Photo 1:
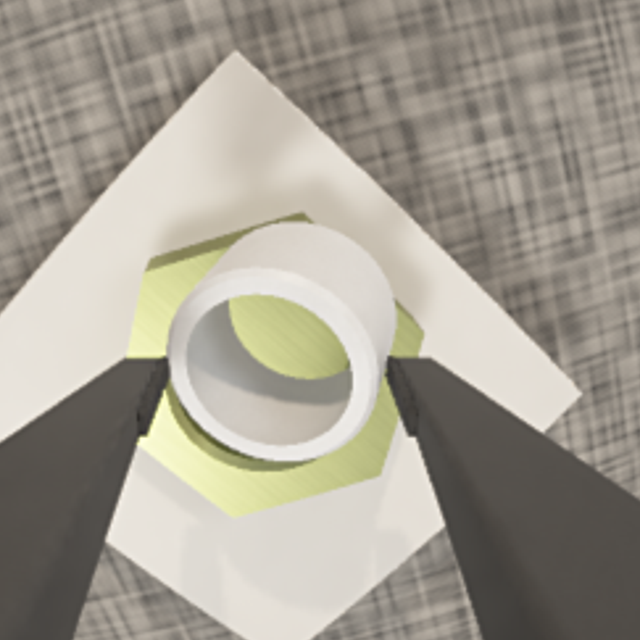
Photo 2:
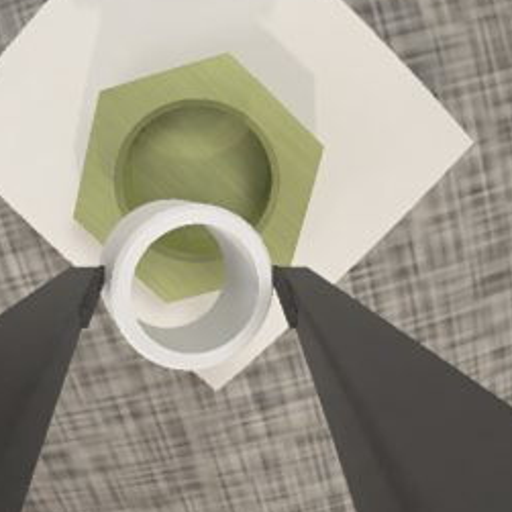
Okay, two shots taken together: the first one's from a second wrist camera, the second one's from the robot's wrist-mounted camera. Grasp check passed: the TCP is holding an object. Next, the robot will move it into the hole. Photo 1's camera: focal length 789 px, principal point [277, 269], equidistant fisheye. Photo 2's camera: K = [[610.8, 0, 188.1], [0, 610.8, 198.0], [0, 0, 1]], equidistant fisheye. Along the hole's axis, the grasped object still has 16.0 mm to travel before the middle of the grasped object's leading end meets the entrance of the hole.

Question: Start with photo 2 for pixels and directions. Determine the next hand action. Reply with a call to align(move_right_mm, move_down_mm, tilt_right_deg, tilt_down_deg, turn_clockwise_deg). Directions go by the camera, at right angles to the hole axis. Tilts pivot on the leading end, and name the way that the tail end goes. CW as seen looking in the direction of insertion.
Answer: align(5.8, -20.4, -18, 8, 0)
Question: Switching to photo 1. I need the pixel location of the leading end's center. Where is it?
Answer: [300, 313]
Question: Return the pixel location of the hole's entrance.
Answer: [267, 381]
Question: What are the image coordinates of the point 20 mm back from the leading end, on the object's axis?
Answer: [273, 362]
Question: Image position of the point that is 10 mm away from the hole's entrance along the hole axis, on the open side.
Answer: [269, 399]
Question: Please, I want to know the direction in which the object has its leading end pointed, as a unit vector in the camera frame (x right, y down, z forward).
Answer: [0.26, -0.37, 0.89]
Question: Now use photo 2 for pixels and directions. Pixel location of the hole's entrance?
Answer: [196, 182]
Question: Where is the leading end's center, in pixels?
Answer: [171, 272]
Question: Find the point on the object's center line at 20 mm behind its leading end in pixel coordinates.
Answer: [191, 286]
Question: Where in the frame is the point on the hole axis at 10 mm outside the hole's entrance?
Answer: [194, 189]
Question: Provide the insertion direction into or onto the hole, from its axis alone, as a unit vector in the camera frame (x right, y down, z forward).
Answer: [0.05, -0.19, 0.98]
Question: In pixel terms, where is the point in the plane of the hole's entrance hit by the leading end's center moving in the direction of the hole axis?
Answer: [175, 254]
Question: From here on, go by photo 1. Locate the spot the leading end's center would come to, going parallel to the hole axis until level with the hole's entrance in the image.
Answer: [294, 291]
